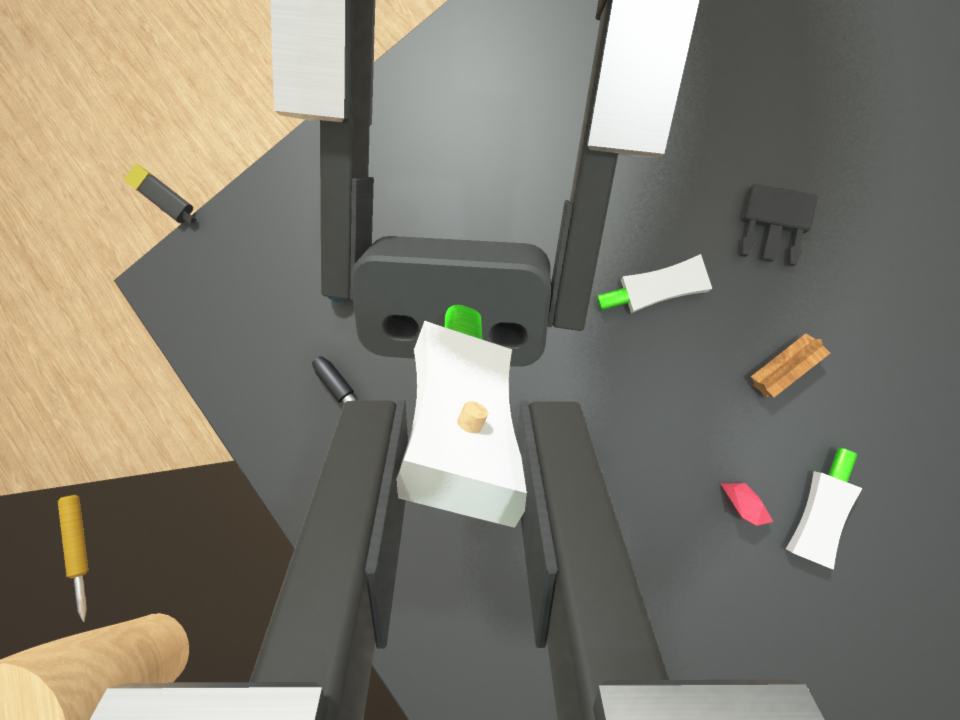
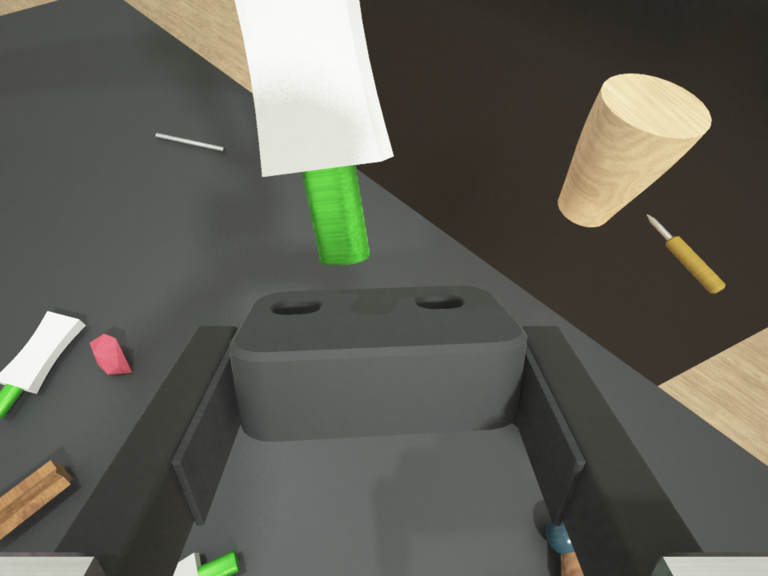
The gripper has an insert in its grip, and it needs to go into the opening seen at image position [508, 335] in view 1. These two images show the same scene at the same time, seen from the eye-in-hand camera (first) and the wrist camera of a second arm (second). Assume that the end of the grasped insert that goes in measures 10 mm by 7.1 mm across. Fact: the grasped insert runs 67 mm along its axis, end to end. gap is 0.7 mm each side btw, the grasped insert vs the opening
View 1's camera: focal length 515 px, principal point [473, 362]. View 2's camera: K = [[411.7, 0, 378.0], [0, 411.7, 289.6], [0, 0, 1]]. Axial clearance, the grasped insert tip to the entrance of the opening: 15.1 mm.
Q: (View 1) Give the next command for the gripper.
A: Swing the insert's rear end 8 degrees left, pivoting on its leading end. Twist it 20 degrees counterclockwise, as seen from its rear end. Move the insert 14.2 mm right and 11.0 mm away from the camera. Then slide it straight in.
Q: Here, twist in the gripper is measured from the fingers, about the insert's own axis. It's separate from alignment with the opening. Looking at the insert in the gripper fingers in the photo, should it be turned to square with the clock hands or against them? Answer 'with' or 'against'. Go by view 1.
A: against
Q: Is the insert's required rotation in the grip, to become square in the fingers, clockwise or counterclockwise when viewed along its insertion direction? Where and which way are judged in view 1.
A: Counterclockwise
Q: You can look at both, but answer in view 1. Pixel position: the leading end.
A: [463, 317]
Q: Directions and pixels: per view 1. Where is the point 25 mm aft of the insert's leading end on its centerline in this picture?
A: [463, 364]
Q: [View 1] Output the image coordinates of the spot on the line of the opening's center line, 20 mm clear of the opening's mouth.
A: [504, 369]
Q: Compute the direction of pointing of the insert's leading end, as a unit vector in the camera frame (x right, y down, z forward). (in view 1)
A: [-0.01, -0.52, 0.85]
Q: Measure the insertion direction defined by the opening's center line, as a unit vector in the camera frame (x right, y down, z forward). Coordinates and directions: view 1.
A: [0.12, -0.52, 0.84]
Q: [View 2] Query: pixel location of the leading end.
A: [345, 259]
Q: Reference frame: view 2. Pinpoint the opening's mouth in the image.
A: [296, 306]
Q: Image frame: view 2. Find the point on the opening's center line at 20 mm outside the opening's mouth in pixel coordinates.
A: [289, 223]
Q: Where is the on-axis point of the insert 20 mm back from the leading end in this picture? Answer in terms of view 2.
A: [325, 154]
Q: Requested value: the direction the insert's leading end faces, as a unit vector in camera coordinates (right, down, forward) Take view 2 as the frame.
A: [0.15, 0.92, 0.36]
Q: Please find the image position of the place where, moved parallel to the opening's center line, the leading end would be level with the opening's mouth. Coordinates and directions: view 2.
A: [348, 328]
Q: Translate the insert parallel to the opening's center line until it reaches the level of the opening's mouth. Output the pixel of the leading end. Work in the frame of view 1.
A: [470, 295]
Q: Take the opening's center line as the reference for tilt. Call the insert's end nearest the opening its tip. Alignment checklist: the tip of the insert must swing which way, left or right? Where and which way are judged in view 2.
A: left
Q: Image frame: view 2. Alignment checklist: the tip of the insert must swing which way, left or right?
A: left
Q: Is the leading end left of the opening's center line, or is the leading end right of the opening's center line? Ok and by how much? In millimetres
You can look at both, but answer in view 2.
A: 11.1 mm right
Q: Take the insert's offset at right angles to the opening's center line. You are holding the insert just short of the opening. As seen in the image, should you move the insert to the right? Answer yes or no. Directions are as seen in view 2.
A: No
